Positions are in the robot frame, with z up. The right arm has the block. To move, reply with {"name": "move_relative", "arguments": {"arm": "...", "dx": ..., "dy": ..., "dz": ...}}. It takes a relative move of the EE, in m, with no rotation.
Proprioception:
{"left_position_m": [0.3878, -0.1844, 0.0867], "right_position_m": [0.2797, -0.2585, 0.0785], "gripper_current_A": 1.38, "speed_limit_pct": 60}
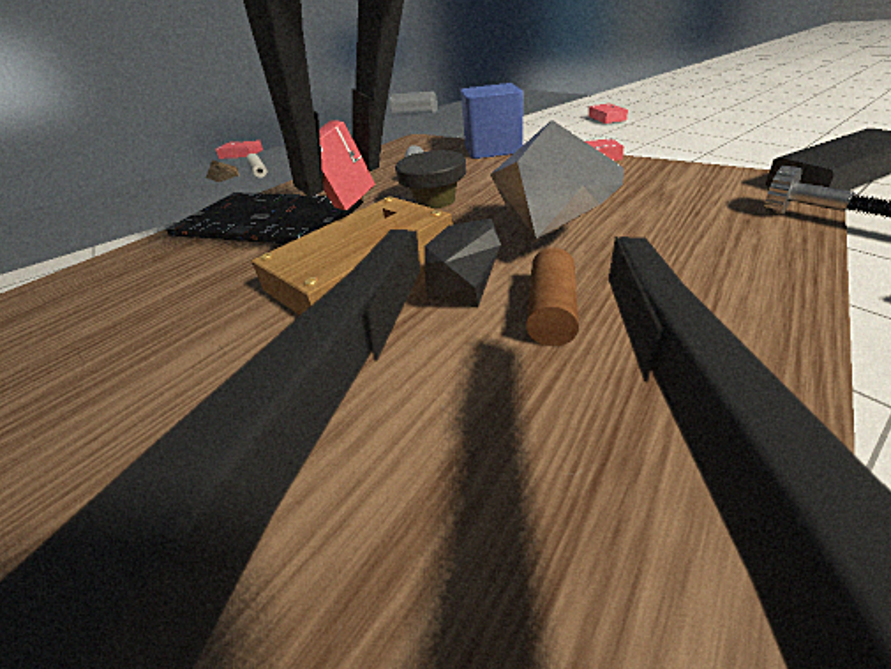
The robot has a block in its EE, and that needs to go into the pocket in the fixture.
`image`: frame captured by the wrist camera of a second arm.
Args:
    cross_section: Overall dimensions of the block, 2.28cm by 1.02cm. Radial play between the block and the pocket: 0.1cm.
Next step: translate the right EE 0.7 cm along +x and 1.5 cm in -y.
{"name": "move_relative", "arguments": {"arm": "right", "dx": 0.0070, "dy": -0.0150, "dz": 0.0000}}
